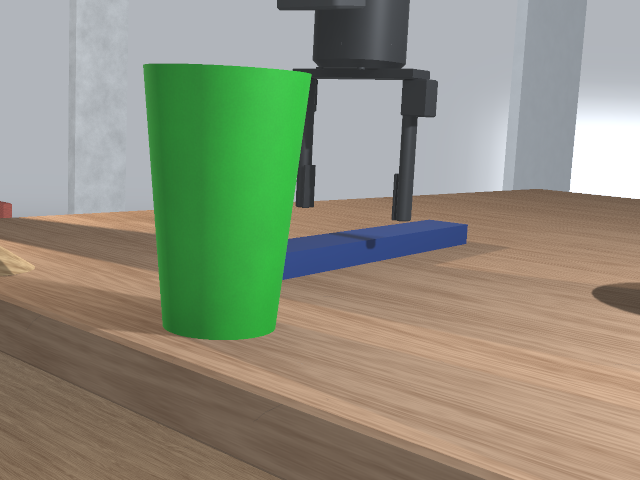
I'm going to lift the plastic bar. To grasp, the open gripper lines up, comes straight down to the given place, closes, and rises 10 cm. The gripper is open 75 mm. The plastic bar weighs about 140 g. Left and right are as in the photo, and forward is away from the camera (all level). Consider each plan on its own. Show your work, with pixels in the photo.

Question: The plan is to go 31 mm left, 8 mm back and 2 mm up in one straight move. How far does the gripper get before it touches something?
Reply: Path of the gripper's tip: [350, 213] to [305, 209]
Height above the table: 32 mm to 34 mm
Nothing is in the way.
Answer: All the way

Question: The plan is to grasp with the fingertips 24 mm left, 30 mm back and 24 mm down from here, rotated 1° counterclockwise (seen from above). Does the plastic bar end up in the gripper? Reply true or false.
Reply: Open fingertips: [270, 246] and [360, 261]
Their height above the table: 8 mm
Way in: clear.
The fingers overlap it by 8 mm from their tips.
Width at the pads: 35 mm
Once gripped, the pads press on it head-on.
Weight: about 140 g
Center of mass: [355, 246], 49 mm horizontally from the middle of where it's gripped
The pads can hold that.
Answer: true

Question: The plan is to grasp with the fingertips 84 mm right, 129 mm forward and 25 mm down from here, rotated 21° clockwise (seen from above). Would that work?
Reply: Open fingertips: [416, 225] and [472, 237]
Their height above the table: 7 mm
Way in: clear.
The fingers overlap it by 9 mm from their tips.
They only catch its edge, so the first finger pushes it aside.
Answer: No
